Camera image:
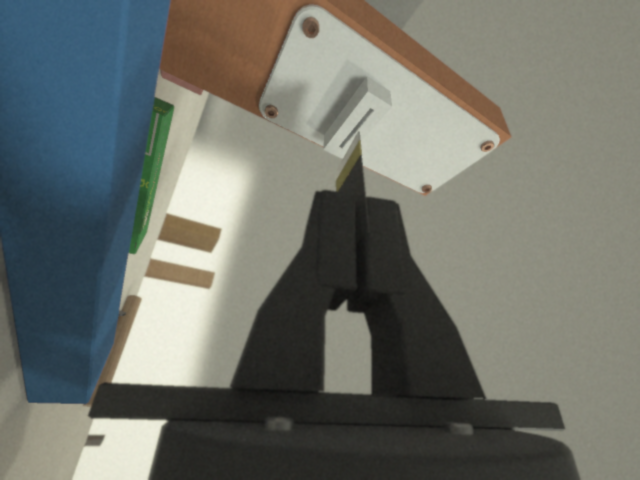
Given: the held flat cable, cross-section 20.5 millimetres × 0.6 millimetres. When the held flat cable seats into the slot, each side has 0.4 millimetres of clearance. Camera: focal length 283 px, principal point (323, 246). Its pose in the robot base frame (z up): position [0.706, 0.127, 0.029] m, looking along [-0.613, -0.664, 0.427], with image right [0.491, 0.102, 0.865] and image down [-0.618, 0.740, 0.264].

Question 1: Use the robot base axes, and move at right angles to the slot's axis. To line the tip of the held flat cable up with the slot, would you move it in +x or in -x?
-x

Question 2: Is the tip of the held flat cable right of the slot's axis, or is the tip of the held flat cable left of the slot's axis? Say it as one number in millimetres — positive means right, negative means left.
-3.2

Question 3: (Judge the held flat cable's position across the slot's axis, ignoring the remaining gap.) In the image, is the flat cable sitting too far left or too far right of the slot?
Left

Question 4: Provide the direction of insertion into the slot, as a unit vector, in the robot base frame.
[0.28, -0.96, 0.00]

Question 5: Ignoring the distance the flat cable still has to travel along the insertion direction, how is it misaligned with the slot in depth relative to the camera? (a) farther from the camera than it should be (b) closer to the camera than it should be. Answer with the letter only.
b

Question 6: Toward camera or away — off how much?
5.8 mm toward the camera.

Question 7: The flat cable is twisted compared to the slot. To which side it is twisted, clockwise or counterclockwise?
Counterclockwise

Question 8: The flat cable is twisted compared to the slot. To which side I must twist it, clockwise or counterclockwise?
Clockwise

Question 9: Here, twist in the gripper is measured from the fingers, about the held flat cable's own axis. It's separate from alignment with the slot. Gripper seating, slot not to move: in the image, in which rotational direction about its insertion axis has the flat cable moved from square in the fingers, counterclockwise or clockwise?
Clockwise

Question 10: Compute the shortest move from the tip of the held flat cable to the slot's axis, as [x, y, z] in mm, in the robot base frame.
[-2.7, -0.8, 6.0]

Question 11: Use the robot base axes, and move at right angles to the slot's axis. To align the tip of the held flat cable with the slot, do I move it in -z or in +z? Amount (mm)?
+z, 6.0 mm

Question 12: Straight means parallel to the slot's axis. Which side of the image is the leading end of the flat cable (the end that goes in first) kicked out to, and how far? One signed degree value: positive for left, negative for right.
3°
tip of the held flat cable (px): (346, 153)
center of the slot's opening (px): (354, 130)
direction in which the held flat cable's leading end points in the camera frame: [-0.02, -0.90, 0.44]
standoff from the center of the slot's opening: 18.8 mm
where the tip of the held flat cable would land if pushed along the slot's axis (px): (346, 117)
